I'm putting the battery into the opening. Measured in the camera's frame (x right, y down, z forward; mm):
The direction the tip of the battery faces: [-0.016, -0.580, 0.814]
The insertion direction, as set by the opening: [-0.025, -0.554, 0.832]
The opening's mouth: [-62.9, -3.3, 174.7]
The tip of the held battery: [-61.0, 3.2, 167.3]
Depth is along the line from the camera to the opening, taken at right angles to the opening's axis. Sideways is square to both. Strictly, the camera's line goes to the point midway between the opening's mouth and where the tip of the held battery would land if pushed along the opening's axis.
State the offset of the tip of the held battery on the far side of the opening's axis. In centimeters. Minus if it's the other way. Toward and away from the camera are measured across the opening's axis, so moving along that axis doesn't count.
0.03
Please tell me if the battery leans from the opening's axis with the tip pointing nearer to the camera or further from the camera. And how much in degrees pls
Nearer, 2°
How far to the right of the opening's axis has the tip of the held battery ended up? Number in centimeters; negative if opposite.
0.21
